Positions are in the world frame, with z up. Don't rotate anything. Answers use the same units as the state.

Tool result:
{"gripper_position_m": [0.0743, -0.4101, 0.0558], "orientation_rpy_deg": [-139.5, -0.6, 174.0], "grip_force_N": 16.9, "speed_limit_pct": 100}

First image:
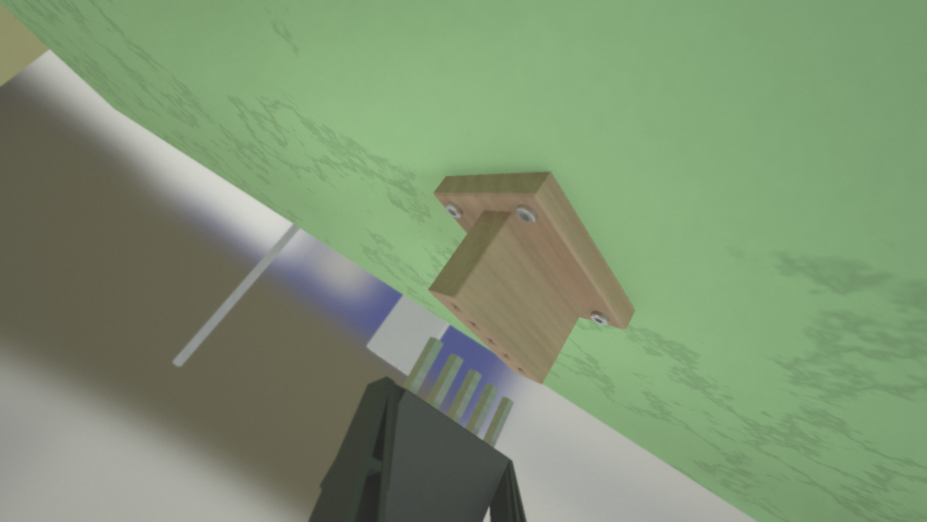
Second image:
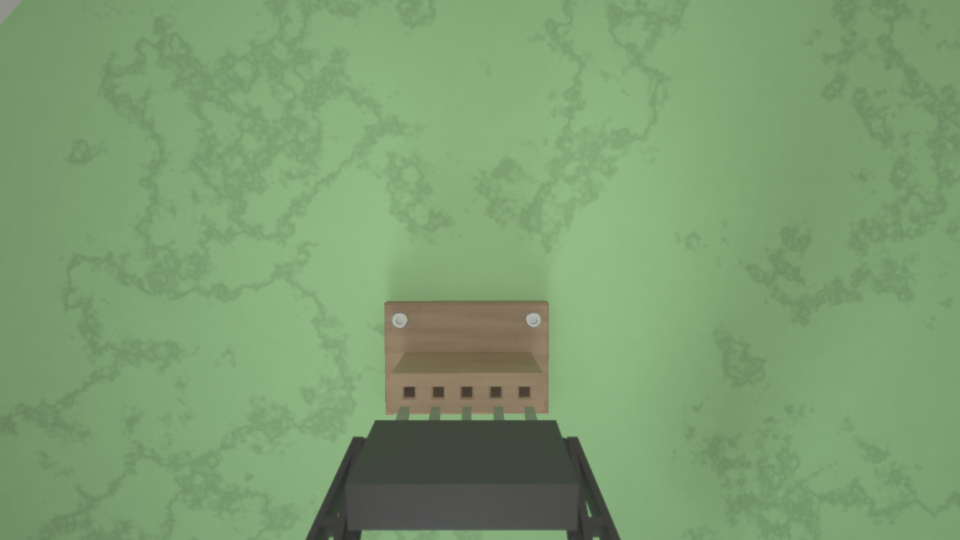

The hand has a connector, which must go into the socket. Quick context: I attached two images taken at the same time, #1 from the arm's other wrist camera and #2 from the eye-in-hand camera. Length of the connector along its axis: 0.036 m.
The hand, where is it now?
[0.0743, -0.4101, 0.0558]
